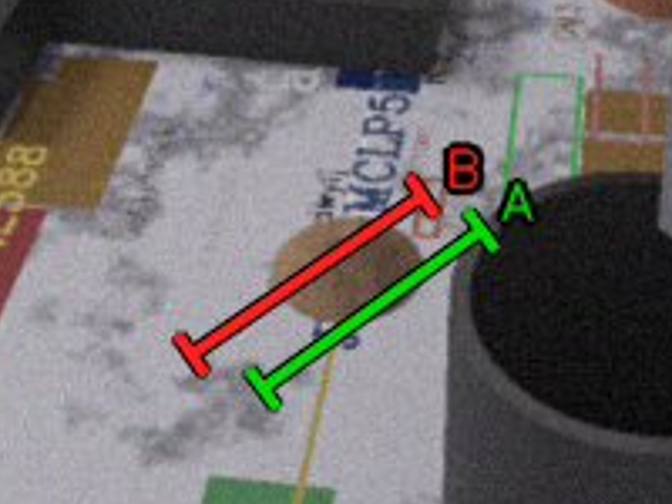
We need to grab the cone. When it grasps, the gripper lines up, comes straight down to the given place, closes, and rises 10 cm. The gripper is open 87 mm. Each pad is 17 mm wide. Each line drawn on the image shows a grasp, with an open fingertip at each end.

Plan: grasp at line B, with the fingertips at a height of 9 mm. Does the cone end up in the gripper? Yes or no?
No
